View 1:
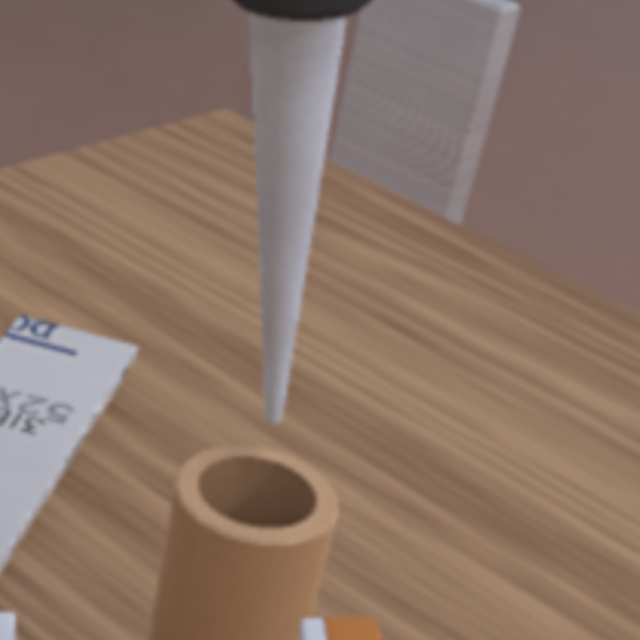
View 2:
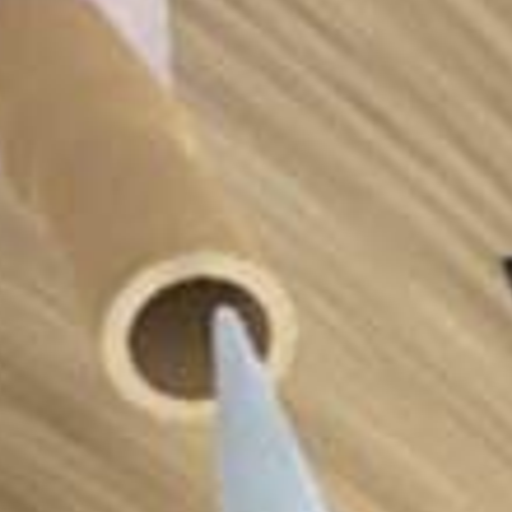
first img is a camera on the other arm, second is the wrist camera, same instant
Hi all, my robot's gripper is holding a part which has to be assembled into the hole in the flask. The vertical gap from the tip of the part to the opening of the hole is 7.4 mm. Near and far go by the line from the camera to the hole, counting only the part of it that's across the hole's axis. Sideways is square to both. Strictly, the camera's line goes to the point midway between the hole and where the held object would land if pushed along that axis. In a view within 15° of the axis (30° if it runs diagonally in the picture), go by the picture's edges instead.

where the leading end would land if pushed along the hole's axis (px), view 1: (263, 464)
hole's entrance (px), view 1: (257, 491)
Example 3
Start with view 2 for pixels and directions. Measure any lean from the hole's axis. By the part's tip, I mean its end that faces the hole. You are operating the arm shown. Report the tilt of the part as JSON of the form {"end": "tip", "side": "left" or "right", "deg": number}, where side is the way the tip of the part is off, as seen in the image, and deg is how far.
{"end": "tip", "side": "right", "deg": 7}
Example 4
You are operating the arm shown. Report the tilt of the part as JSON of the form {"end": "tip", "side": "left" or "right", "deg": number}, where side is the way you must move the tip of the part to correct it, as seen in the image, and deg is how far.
{"end": "tip", "side": "left", "deg": 7}
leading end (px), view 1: (273, 418)
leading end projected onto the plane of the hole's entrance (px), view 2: (209, 288)
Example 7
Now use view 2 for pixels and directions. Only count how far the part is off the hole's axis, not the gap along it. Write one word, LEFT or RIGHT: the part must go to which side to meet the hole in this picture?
LEFT
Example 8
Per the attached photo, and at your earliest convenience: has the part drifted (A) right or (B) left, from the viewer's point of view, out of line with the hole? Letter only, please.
A
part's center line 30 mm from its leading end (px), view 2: (257, 454)
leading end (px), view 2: (225, 316)
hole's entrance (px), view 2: (199, 339)
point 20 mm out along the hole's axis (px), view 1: (285, 358)
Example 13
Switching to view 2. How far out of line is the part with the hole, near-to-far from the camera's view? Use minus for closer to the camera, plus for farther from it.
-5.3 mm
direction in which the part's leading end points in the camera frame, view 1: [-0.01, 0.80, 0.59]
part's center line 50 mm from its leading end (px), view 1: (296, 35)
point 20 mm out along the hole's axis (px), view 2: (243, 423)
